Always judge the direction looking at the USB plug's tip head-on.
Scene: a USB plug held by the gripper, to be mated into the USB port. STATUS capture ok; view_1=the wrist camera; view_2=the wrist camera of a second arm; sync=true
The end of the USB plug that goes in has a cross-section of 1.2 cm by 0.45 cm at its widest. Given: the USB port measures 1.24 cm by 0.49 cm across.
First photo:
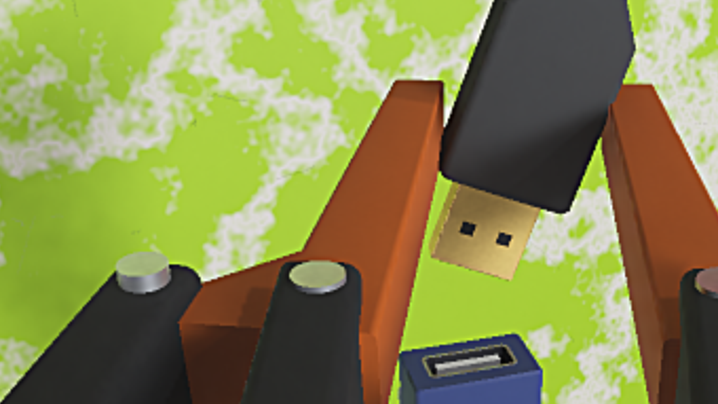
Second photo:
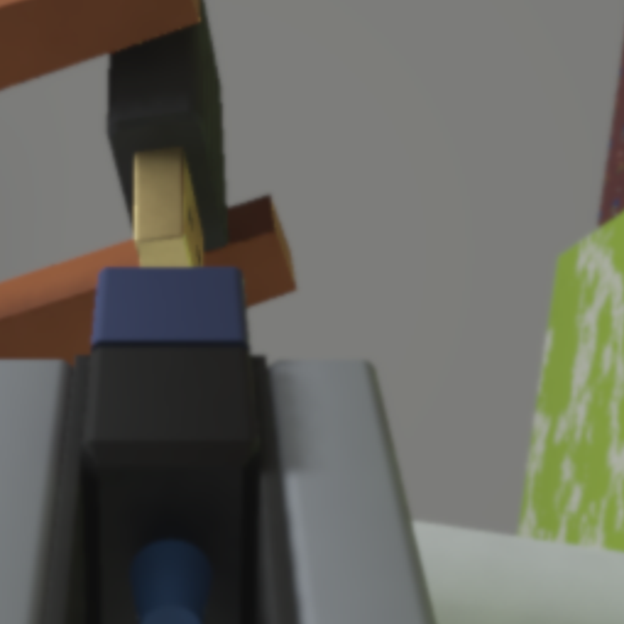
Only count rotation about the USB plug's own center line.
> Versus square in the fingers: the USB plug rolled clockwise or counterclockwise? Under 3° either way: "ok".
Clockwise
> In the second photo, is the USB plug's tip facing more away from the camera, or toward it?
Toward
